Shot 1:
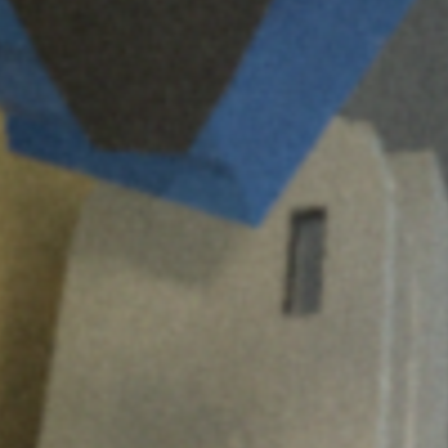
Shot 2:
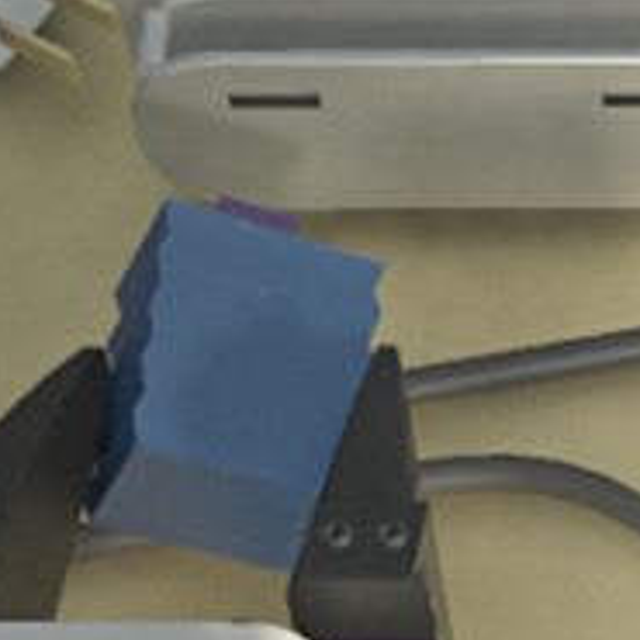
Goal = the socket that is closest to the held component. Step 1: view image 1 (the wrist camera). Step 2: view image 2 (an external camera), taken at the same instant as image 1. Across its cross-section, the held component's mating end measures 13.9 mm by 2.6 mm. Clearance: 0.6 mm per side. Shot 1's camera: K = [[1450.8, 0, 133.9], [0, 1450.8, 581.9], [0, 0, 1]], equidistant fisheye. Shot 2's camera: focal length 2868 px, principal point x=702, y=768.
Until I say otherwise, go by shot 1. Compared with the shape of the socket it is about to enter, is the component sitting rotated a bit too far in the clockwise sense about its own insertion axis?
Yes
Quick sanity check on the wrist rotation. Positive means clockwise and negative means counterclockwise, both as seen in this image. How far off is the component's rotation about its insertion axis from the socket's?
27°
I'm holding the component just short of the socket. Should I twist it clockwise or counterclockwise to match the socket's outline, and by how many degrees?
Counterclockwise, 27 degrees.
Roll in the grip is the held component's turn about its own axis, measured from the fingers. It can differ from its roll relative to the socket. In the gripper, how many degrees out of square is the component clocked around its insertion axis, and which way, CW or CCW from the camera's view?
31° CW
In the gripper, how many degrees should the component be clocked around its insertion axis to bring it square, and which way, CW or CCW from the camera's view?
31° CCW
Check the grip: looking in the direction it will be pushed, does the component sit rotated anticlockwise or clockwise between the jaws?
It sits rotated clockwise between the jaws.
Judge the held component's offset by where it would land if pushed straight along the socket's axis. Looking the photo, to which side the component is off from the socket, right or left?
Right
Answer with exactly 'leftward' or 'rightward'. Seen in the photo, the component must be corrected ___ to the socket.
leftward
